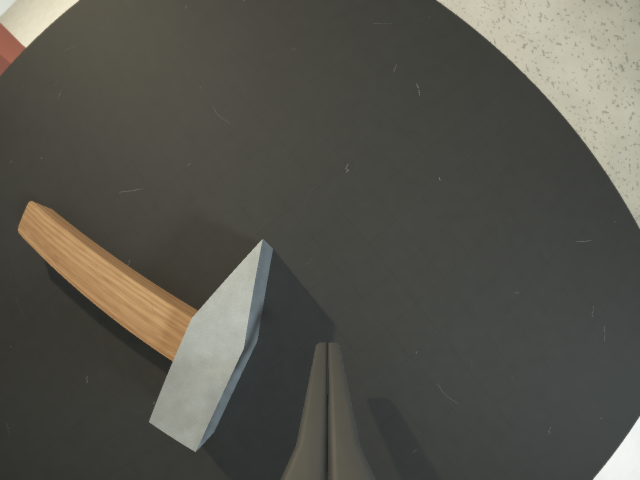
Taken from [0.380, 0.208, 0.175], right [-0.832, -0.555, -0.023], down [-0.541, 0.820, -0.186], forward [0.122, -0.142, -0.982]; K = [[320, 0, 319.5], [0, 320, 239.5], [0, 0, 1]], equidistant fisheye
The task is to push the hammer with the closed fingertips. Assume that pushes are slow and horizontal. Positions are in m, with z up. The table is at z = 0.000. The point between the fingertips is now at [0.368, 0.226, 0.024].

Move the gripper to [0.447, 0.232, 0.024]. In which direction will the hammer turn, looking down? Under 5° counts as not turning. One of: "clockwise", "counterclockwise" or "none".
counterclockwise

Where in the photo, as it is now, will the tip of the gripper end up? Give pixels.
[191, 262]

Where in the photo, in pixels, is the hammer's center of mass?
[198, 352]

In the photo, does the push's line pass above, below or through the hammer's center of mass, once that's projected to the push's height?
Above it

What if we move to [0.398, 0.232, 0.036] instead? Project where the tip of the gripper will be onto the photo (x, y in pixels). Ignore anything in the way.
[262, 322]

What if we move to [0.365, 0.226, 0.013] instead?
[332, 345]

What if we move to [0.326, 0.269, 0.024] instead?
[348, 457]
